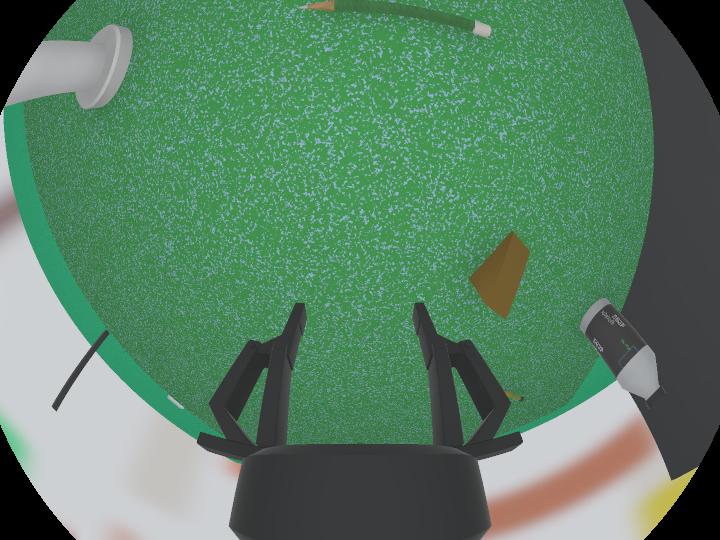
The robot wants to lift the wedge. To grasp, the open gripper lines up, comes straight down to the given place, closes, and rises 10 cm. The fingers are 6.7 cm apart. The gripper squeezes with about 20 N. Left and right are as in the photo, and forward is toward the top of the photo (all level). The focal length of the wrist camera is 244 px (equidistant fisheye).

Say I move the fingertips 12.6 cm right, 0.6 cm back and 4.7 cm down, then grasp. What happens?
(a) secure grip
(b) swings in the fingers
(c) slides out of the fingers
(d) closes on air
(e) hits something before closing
a

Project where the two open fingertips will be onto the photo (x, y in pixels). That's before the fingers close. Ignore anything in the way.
[469, 277] and [528, 276]
